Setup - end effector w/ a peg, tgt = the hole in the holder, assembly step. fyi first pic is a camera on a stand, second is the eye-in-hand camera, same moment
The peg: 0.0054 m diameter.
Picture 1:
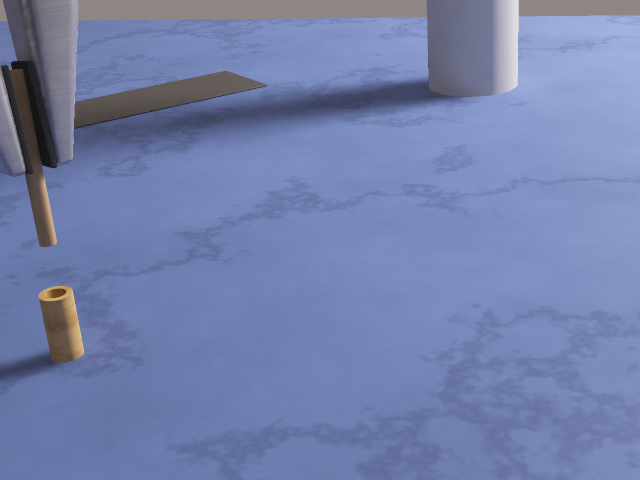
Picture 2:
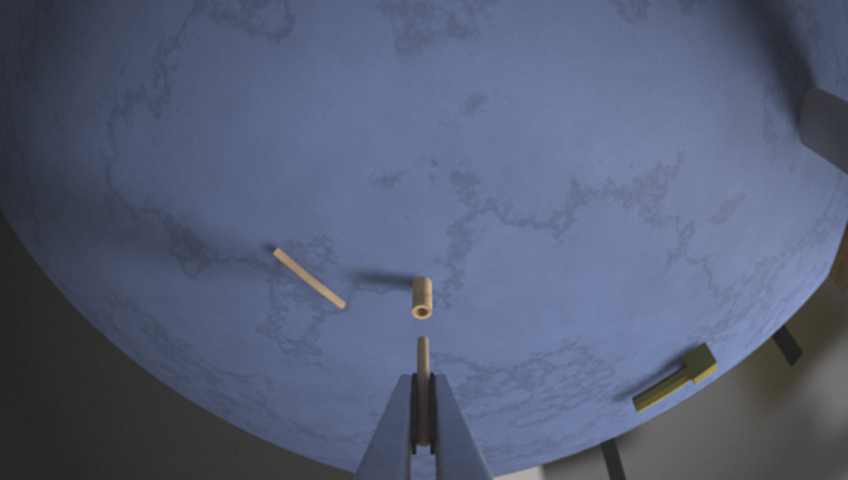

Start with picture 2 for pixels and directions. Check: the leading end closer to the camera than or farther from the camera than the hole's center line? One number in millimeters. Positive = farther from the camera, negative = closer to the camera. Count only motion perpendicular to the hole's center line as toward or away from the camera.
0.8

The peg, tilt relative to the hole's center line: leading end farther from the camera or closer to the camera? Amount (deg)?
Farther, 2°

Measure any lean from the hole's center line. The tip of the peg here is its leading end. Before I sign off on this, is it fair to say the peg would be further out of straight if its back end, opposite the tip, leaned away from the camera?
No
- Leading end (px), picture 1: [48, 243]
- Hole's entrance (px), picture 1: [55, 293]
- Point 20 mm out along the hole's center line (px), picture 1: [44, 235]
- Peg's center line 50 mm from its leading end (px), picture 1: [16, 84]
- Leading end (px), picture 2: [422, 339]
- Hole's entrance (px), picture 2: [421, 312]
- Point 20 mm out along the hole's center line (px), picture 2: [421, 343]
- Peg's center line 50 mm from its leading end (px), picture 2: [423, 435]
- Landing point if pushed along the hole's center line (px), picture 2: [422, 313]
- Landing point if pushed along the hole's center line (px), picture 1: [57, 293]
